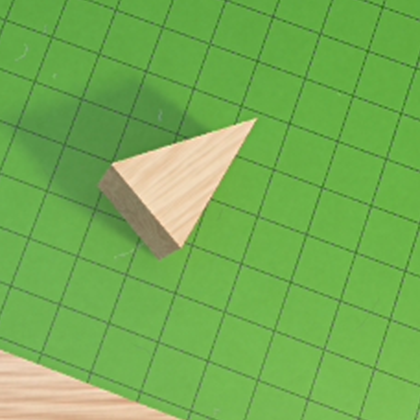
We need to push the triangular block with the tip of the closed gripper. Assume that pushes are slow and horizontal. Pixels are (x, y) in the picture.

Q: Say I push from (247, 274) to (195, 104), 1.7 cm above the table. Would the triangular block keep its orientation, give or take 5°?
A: No.
